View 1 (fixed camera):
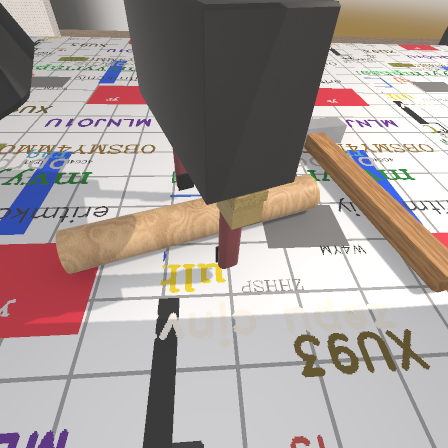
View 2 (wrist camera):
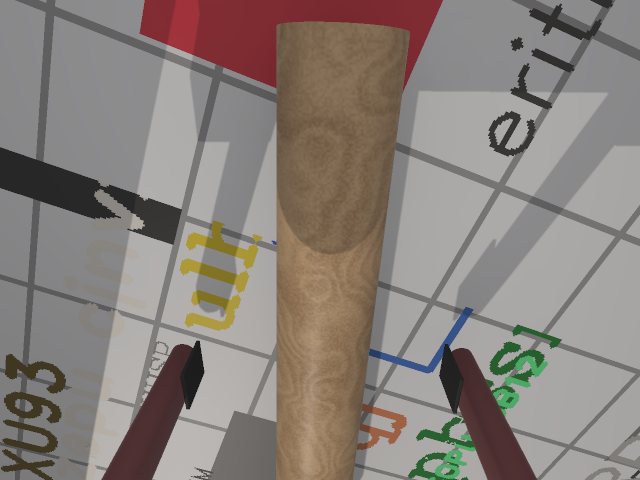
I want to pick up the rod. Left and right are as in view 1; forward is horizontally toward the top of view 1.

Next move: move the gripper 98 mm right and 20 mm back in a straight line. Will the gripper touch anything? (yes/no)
yes
